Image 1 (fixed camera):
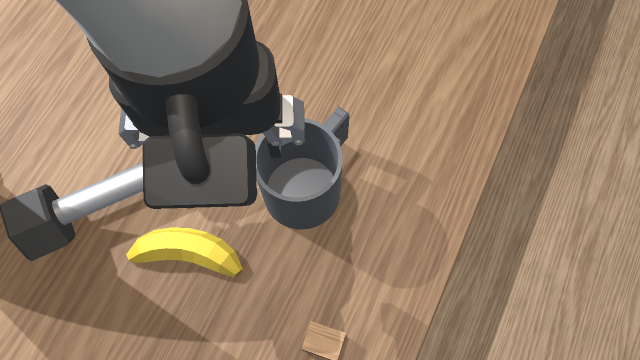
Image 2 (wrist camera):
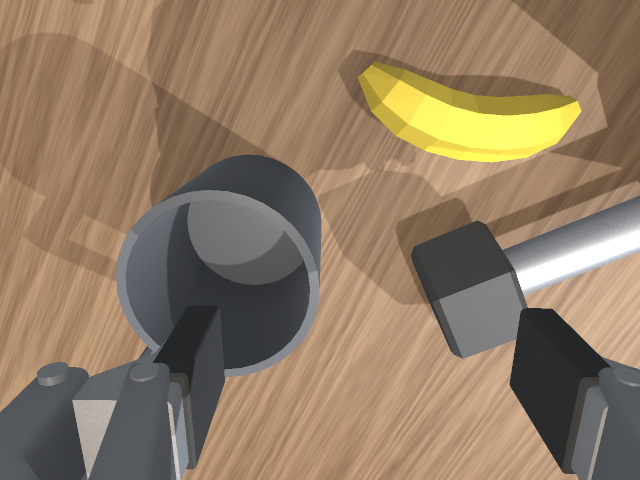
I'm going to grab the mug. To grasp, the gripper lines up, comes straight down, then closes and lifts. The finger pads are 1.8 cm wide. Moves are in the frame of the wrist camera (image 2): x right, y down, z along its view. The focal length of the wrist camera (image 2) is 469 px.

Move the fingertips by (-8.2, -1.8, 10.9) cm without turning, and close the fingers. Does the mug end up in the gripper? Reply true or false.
true

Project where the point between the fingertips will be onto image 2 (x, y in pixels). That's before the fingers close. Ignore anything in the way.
(165, 252)

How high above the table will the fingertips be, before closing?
3.8 cm

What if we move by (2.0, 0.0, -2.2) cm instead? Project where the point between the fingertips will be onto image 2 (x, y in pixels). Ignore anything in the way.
(490, 374)

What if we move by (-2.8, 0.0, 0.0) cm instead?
(242, 348)

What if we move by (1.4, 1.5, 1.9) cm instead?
(413, 386)
